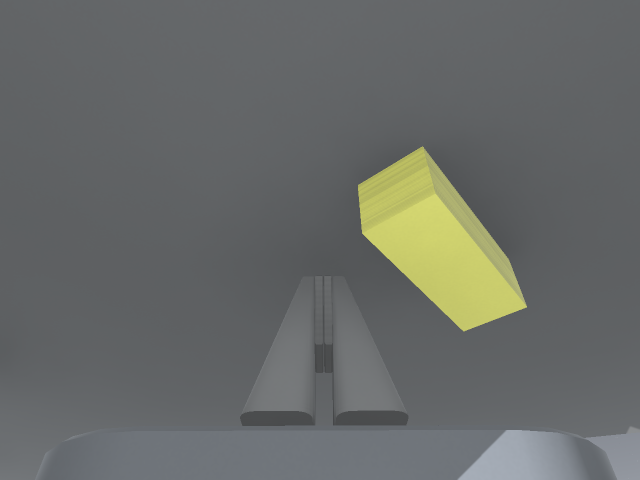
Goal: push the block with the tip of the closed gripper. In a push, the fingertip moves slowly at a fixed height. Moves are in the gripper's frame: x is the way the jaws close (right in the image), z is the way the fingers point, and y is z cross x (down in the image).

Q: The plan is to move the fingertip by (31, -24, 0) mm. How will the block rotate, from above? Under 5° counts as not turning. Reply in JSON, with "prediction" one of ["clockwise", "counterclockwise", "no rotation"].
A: {"prediction": "clockwise"}

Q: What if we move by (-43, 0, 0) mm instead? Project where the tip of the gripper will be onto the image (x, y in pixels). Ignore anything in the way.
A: (189, 292)

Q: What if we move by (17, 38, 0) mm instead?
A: (369, 352)

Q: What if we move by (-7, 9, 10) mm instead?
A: (303, 285)

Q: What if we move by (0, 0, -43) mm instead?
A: (324, 424)

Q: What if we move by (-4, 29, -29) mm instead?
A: (313, 417)
